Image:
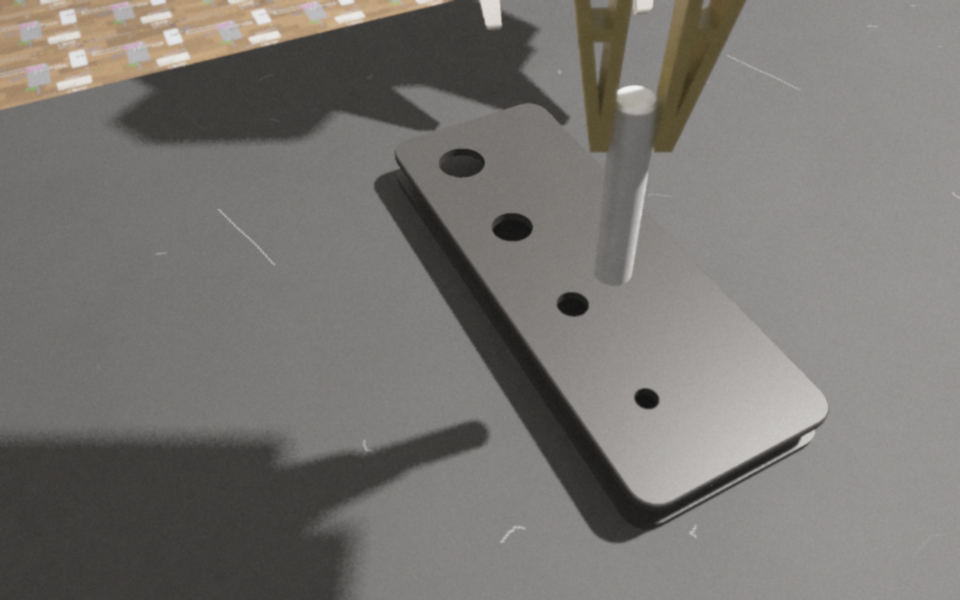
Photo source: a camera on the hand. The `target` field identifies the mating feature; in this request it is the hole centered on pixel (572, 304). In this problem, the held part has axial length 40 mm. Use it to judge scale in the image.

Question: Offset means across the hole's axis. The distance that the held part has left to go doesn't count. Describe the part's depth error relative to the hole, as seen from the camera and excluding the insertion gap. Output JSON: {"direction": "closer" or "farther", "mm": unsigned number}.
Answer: {"direction": "closer", "mm": 18.2}
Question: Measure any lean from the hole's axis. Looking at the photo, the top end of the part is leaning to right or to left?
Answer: left
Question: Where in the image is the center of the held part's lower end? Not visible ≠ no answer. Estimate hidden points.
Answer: [612, 274]
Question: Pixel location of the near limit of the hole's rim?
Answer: [570, 316]
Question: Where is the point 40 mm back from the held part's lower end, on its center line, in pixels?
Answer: [635, 98]
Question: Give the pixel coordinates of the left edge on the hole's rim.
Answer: [556, 301]
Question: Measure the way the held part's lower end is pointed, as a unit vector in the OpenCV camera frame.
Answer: [0.04, 0.65, 0.76]
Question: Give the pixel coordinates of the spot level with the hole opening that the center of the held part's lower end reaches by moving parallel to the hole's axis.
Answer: [593, 367]
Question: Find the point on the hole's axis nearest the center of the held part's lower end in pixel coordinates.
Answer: [586, 207]
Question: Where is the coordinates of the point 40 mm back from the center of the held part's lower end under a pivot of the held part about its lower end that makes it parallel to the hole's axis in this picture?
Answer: [646, 98]
